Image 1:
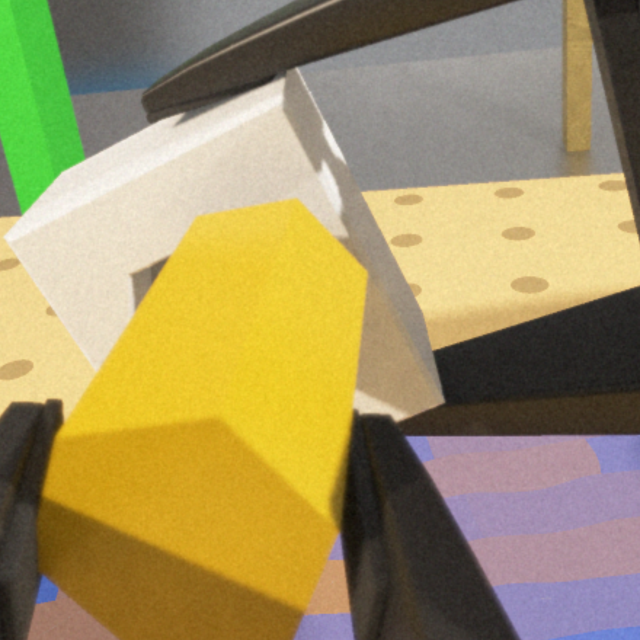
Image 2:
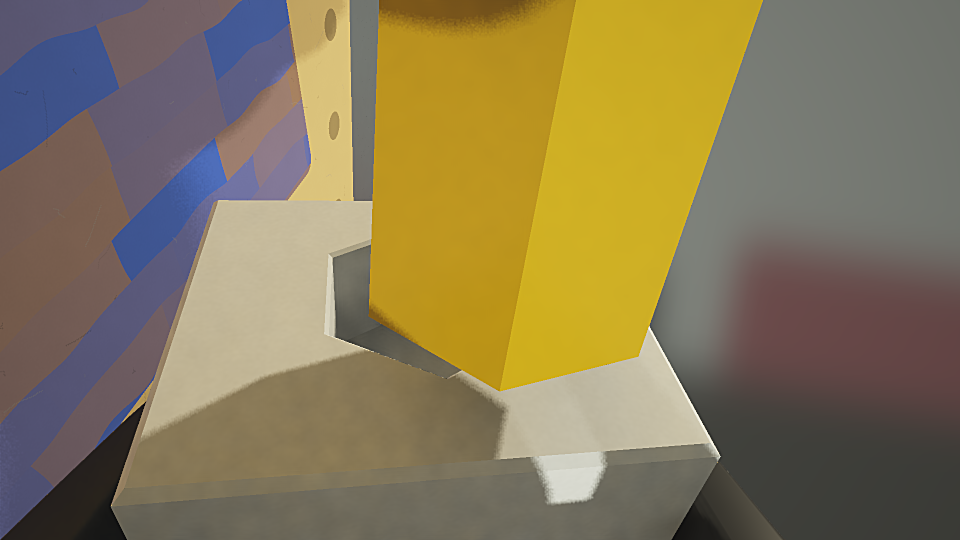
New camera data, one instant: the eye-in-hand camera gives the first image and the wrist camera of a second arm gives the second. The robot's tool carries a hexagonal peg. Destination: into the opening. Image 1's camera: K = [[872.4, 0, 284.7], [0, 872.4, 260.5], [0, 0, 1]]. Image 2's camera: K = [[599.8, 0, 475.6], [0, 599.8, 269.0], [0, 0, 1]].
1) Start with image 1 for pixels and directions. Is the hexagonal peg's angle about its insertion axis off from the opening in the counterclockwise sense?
No.
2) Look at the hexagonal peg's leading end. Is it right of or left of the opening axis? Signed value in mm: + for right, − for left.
+7.5
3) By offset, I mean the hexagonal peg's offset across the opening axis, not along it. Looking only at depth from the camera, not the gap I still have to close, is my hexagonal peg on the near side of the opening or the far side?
It's on the near side.
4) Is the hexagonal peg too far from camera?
No
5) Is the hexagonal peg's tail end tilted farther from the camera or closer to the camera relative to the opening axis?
Farther
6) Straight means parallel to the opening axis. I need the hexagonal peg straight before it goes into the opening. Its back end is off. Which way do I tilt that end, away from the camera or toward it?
Toward the camera.
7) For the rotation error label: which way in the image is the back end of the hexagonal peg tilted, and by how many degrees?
Left, 5°
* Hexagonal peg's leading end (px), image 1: (267, 288)
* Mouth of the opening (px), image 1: (212, 323)
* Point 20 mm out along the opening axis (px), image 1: (197, 385)
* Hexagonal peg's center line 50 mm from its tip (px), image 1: (191, 505)
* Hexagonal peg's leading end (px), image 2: (506, 292)
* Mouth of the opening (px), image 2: (433, 288)
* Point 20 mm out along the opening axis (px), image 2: (443, 155)
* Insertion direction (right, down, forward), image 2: [-0.10, 0.79, 0.61]
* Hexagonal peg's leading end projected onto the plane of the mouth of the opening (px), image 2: (493, 364)
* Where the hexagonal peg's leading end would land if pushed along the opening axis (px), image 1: (271, 259)
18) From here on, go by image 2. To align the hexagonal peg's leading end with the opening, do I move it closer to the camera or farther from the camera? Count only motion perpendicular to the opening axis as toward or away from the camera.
Farther
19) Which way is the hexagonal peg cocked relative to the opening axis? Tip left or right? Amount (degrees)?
Left, 1°
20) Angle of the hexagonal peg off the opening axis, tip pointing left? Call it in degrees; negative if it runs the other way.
+1
